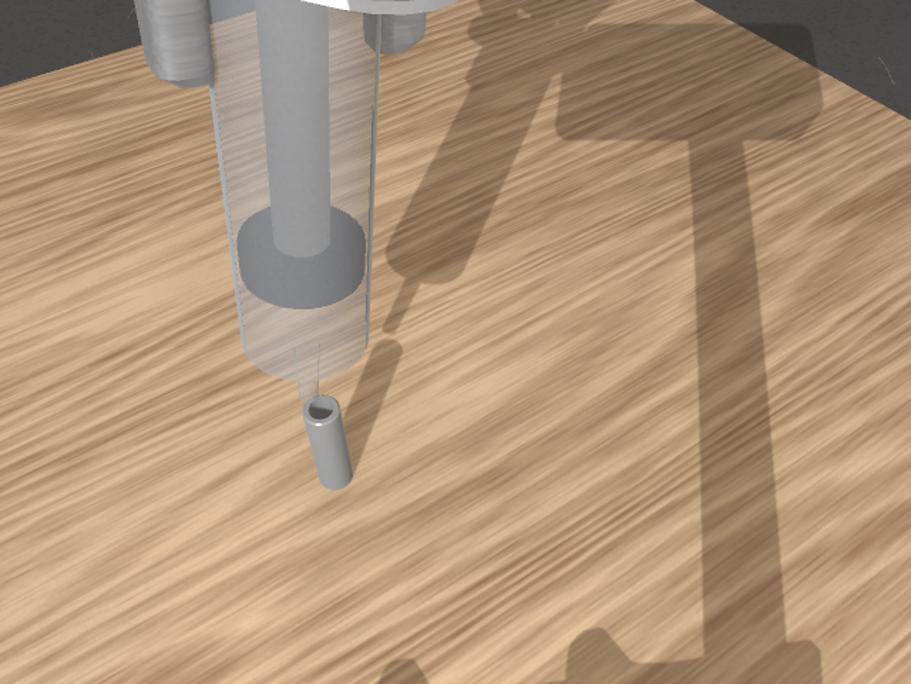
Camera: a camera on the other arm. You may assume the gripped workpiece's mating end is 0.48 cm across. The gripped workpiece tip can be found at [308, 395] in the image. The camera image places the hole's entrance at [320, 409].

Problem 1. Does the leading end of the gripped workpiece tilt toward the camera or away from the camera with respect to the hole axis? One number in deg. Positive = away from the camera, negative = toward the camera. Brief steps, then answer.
If it were straight, the gripped workpiece would be seen about 38° from end-on
It's seen about 40° from end-on
Its top leans 40 - 38 = 2° away from the camera, so its leading end points toward the camera
Final answer: -2
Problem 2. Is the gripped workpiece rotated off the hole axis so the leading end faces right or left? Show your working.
Leading end at [308, 395]
50 mm back along its center line: [299, 187]
If it were straight, that would be at [260, 199]
The difference has a component of 41.3 px right
At about 6.6 px/mm, that's 41.3 / 6.6 = 6.3 mm
Its top leans asin(6.3 / 50) = 7° that way, so its leading end points left
Final answer: Left
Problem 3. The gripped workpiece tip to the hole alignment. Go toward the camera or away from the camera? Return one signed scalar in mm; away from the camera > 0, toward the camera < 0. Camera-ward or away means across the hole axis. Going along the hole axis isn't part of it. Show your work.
Leading end at [308, 395], hole at [320, 409]
Gap along the axis ≈ 4.7 mm
Pushed straight in, it lands at [312, 408]
Its miss has a component of 2.3 px away from the camera
Scale that way ≈ 3.91 px/mm
Offset = 2.3 / 3.91 = 0.6 mm
Final answer: -0.6
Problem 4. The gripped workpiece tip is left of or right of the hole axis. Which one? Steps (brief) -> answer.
Leading end at [308, 395], hole at [320, 409]
Gap along the axis ≈ 4.7 mm
Pushed straight in, it lands at [312, 408]
Its miss has a component of 8.6 px left
Scale that way ≈ 4.96 px/mm
Offset = 8.6 / 4.96 = 1.7 mm
Final answer: Left
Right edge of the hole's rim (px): [333, 406]
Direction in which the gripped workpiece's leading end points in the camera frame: [-0.10, 0.69, 0.71]
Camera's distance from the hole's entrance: 16.4 cm
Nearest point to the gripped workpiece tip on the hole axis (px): [317, 395]
